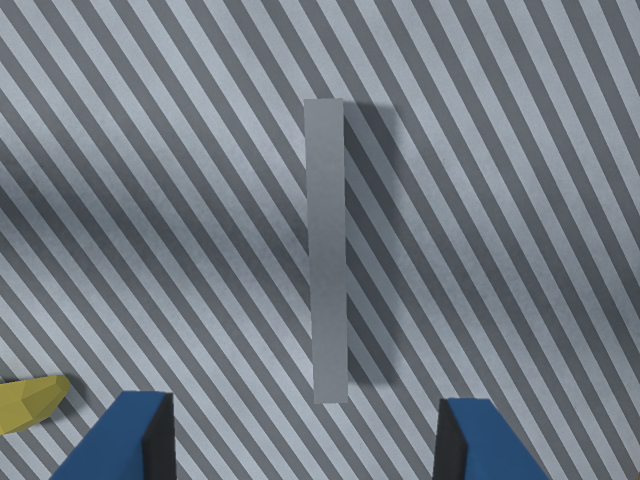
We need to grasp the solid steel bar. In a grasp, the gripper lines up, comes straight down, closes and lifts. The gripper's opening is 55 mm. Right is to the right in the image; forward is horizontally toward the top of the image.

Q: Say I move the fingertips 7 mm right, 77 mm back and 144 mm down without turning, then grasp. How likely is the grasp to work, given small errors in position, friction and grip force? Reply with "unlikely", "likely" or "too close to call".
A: too close to call

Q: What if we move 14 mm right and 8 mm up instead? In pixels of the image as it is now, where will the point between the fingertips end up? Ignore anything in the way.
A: [375, 467]

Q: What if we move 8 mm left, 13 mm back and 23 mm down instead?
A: [278, 432]

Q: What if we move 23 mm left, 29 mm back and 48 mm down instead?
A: [235, 428]

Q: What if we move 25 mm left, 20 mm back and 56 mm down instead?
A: [234, 391]

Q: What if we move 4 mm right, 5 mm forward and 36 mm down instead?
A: [323, 348]

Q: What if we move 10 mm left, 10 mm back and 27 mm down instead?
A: [269, 414]
